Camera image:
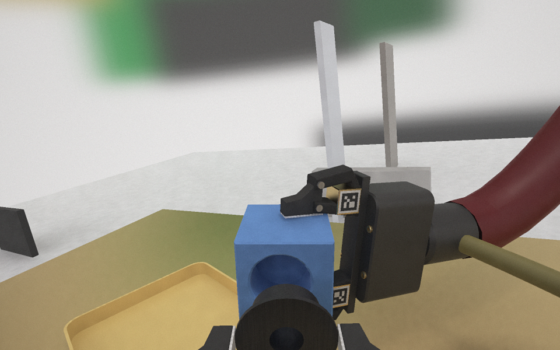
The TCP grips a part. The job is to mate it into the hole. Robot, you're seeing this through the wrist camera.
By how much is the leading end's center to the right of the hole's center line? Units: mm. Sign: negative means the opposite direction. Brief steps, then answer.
Leading end at (285, 312), hole at (280, 283)
Gap along the axis ≈ 21.3 mm
Pushed straight in, it lands at (286, 286)
Its miss has a component of 6.4 px to the right
Scale that way ≈ 1.79 px/mm
Offset = 6.4 / 1.79 = 3.6 mm
Final answer: +3.6

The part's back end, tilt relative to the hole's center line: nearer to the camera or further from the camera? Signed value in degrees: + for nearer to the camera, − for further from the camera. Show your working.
If it were straight, the part would be seen about 39° from end-on
It's seen about 43° from end-on
Its back end leans 43 - 39 = 4° further from the camera, so its leading end points nearer to the camera
Final answer: -4

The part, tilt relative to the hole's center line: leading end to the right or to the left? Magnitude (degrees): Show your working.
Leading end at (285, 312)
10 mm back along its center line: (286, 328)
If it were straight, that would be at (285, 327)
The difference has a component of 0.9 px to the right
At about 2.15 px/mm, that's 0.9 / 2.15 = 0.4 mm
Its back end leans asin(0.4 / 10) = 2° that way, so its leading end points to the left
Final answer: Left, 2°

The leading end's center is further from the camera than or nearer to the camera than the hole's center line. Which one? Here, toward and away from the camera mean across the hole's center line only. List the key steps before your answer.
Leading end at (285, 312), hole at (280, 283)
Gap along the axis ≈ 21.3 mm
Pushed straight in, it lands at (286, 286)
Its miss has a component of 2.3 px further from the camera
Scale that way ≈ 1.55 px/mm
Offset = 2.3 / 1.55 = 1.5 mm
Final answer: Further

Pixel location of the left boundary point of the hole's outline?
(249, 281)

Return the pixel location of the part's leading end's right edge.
(320, 313)

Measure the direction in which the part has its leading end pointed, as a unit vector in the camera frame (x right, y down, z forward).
[0.00, -0.34, 0.94]

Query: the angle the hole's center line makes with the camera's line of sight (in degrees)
35°
